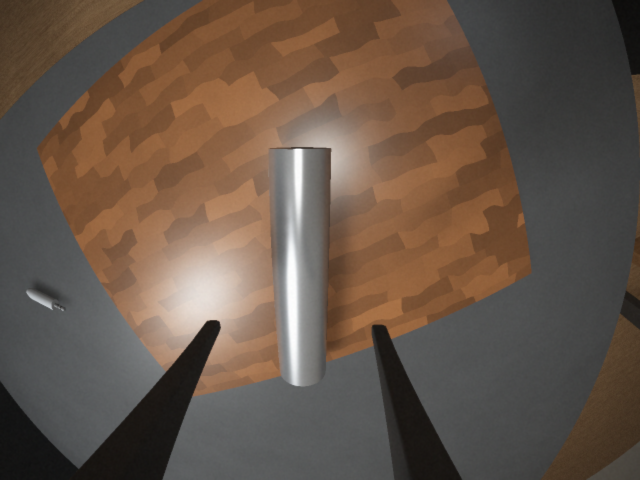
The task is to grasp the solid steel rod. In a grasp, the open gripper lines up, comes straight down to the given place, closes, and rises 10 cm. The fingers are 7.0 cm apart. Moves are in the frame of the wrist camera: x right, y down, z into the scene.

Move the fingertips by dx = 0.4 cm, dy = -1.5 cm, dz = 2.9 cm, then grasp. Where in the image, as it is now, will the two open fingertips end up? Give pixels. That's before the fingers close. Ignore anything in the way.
(241, 284) and (369, 286)

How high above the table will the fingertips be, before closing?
1.4 cm

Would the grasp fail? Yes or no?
No
